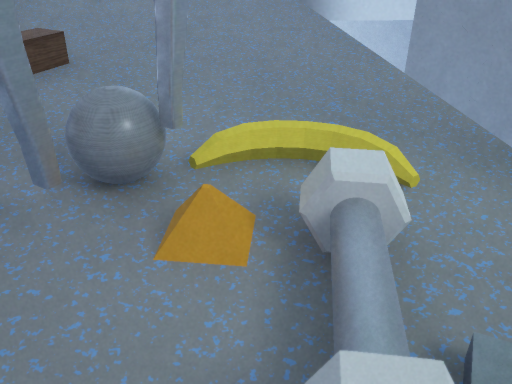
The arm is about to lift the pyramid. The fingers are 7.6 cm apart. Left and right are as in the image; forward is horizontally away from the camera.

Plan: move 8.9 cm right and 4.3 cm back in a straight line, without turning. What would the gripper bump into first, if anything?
The dumbbell
